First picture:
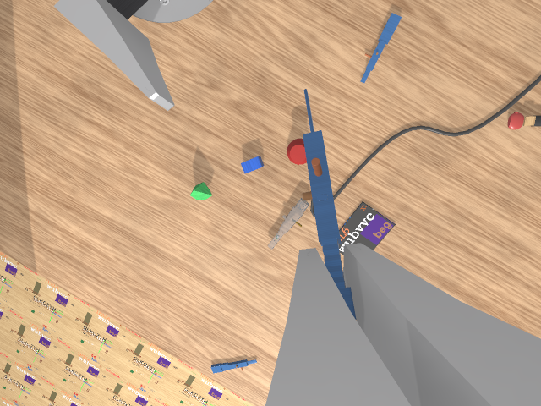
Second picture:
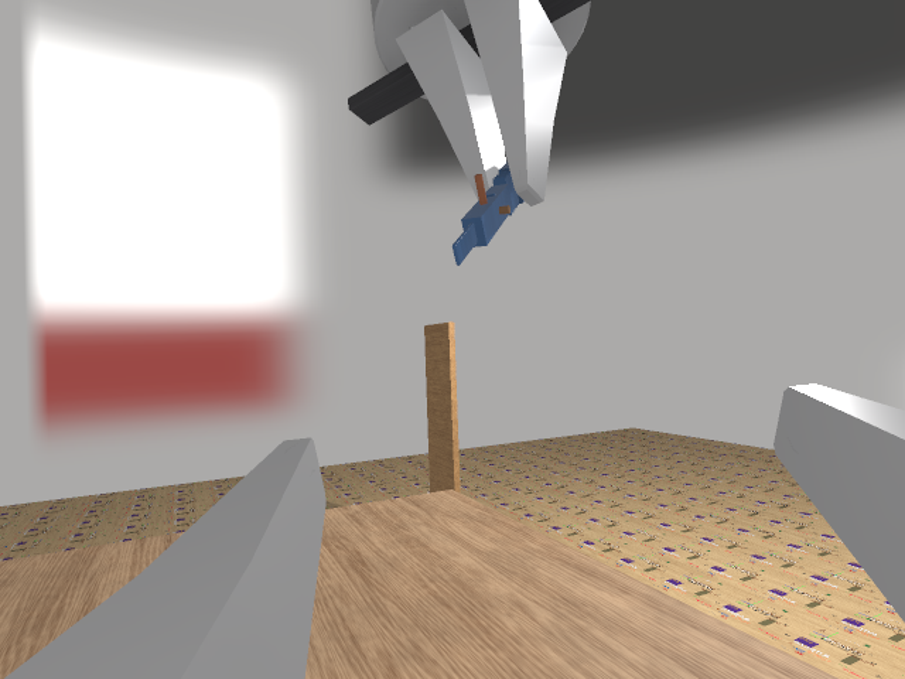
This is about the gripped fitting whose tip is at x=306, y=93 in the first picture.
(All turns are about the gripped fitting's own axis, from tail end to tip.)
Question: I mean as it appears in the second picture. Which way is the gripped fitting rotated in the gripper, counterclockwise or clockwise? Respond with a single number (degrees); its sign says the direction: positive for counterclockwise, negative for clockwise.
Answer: -13.9
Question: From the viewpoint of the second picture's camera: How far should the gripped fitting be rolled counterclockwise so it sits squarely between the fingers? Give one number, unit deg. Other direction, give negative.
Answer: 13.9
